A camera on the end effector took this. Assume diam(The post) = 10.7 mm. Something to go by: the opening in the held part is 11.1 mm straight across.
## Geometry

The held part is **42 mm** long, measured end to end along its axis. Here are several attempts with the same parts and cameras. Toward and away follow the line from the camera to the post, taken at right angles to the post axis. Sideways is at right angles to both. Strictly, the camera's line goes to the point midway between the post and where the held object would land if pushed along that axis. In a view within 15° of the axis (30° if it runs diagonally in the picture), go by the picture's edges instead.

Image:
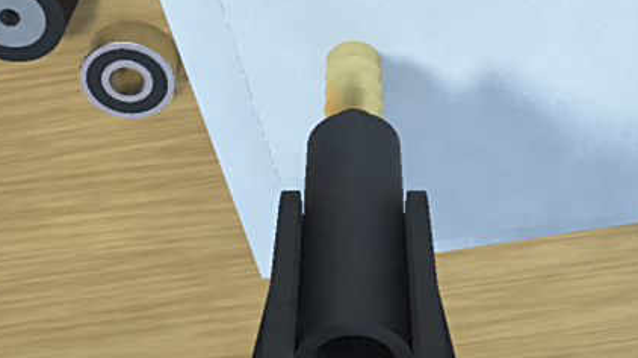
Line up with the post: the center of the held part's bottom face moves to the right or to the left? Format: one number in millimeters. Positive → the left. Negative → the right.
0
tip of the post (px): [353, 127]
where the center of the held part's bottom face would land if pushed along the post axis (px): [353, 127]

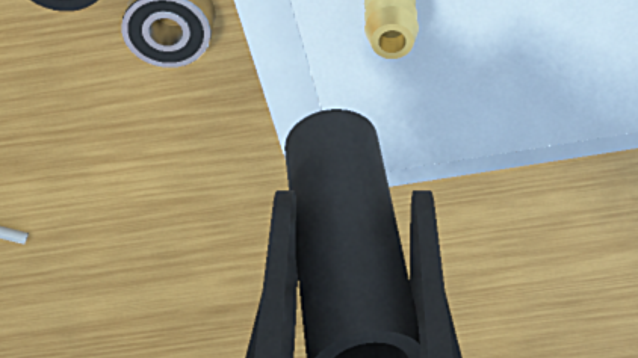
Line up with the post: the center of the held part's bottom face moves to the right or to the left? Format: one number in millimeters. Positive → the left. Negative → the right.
-11
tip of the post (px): [392, 41]
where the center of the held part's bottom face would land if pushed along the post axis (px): [334, 43]

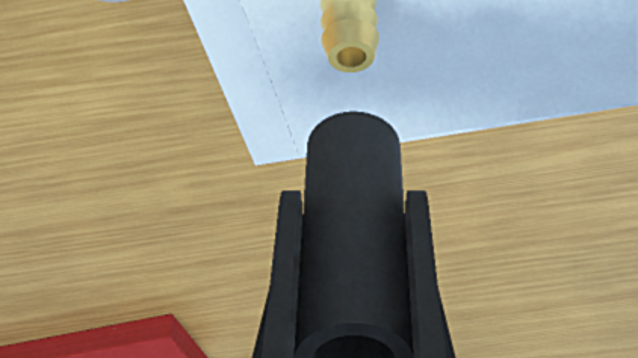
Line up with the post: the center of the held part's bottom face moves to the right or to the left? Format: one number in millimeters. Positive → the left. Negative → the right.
-1
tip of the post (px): [351, 57]
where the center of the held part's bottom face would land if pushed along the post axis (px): [349, 72]

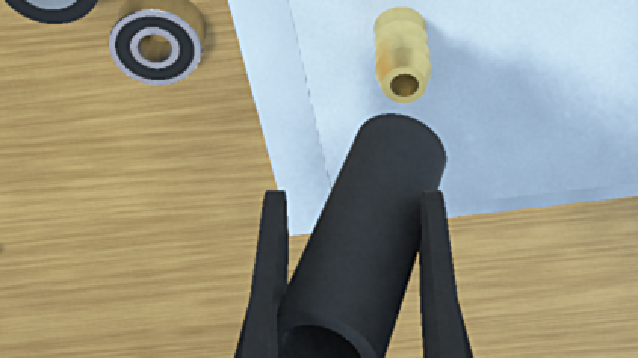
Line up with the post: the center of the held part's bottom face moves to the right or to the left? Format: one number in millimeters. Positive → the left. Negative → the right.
-1
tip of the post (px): [404, 85]
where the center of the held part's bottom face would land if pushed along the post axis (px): [396, 82]

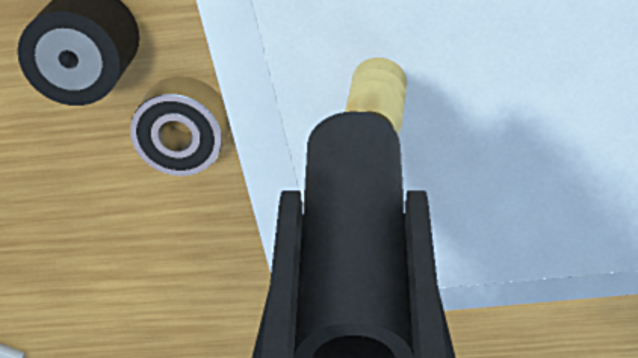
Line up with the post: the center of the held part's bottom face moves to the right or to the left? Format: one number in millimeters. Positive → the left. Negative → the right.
-2
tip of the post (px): [370, 132]
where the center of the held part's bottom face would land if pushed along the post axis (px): [357, 125]

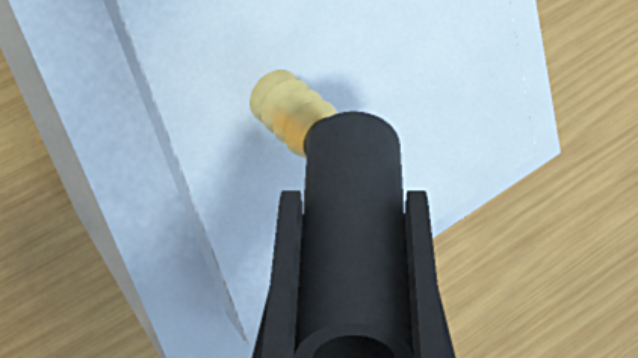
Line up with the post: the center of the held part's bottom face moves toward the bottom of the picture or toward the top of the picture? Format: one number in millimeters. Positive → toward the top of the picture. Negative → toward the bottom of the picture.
-2
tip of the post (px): [324, 139]
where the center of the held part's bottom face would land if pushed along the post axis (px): [340, 135]

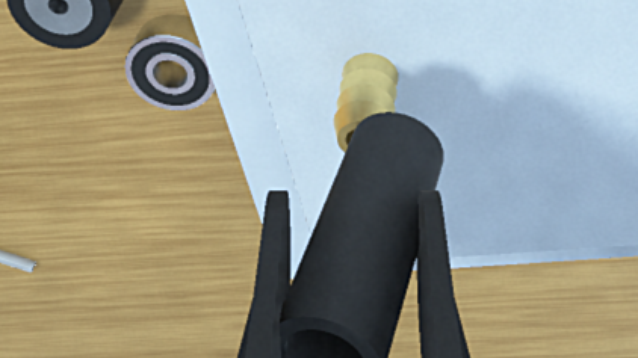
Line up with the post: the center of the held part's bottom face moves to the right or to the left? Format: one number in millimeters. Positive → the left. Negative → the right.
6
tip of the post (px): [360, 140]
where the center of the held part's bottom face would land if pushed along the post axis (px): [399, 133]

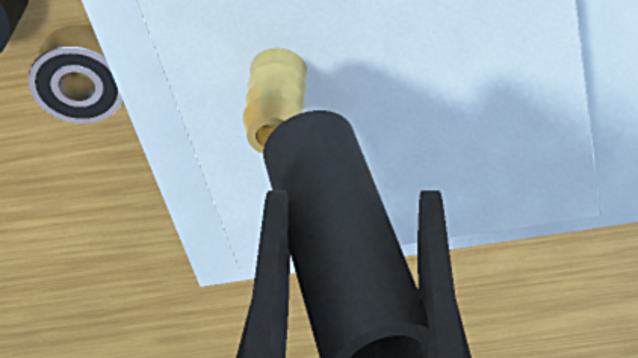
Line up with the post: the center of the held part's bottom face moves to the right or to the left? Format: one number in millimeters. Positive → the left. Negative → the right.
6
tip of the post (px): [271, 136]
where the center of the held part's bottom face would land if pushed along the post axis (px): [309, 134]
